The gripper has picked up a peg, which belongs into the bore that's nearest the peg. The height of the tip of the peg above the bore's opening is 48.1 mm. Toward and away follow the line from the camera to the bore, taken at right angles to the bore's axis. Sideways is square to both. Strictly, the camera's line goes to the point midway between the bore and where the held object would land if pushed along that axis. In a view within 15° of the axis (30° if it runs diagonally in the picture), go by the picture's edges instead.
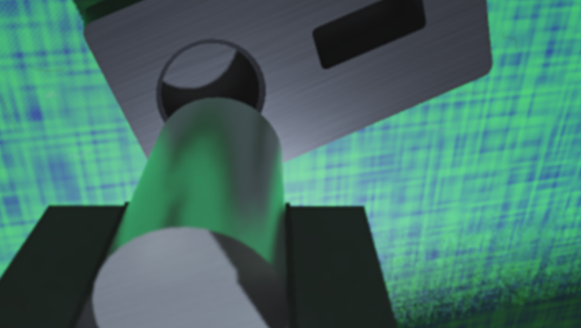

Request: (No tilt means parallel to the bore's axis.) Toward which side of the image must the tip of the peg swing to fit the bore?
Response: Left
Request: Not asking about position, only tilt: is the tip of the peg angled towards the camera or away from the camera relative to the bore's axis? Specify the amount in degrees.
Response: Away, 8 deg
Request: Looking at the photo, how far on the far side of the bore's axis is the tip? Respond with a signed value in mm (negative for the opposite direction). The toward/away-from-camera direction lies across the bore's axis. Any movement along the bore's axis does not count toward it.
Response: -5.0
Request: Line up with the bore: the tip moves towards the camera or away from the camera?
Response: Away
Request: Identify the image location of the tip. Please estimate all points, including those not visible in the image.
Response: [219, 159]
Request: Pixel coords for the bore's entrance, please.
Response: [212, 95]
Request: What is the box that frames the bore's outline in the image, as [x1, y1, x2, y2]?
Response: [161, 44, 260, 141]
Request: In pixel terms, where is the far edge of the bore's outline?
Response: [231, 136]
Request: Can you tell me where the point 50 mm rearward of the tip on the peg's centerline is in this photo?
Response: [195, 288]
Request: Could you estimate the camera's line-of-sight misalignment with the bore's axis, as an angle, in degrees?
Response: 22 deg
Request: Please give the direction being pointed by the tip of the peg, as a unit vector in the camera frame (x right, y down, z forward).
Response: [-0.01, -0.52, 0.85]
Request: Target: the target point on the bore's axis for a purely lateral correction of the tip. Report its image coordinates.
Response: [249, 167]
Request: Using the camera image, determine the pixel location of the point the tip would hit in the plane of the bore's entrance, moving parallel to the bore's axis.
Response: [188, 88]
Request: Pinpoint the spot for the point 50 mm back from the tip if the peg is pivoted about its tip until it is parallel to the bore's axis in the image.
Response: [277, 293]
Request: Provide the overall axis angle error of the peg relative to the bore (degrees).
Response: 15 deg
